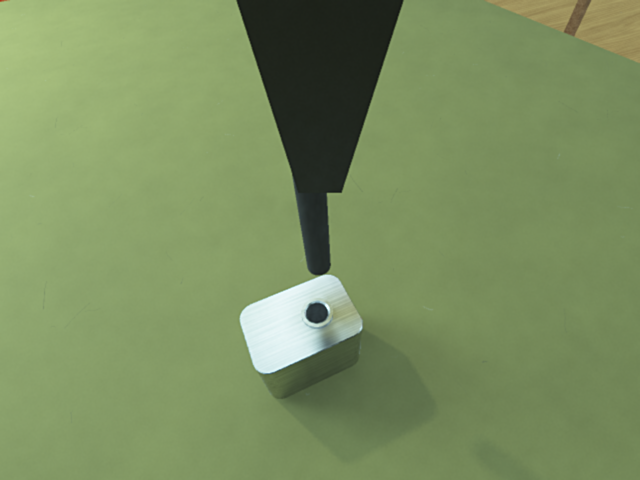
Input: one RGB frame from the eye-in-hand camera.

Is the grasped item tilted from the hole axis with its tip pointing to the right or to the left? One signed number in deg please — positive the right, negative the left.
0
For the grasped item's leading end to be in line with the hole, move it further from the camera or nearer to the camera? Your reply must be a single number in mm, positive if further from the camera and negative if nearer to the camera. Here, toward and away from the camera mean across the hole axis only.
-2
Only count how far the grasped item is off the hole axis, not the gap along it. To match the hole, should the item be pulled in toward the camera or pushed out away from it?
Pulled in
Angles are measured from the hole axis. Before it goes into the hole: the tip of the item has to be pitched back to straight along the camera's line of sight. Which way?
Toward the lens
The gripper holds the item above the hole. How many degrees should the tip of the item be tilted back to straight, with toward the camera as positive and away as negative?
+4°
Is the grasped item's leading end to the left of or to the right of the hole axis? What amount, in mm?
Right, 3 mm
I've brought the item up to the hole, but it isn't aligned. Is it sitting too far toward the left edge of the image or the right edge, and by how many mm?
The right edge, 3 mm
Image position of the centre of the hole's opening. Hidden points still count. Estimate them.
(317, 311)
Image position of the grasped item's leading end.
(318, 265)
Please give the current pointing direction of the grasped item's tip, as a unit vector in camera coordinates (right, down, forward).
[0.05, 0.57, 0.82]
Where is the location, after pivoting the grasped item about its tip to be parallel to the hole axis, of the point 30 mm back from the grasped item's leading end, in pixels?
(313, 205)
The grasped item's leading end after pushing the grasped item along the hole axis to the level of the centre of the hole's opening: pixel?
(322, 306)
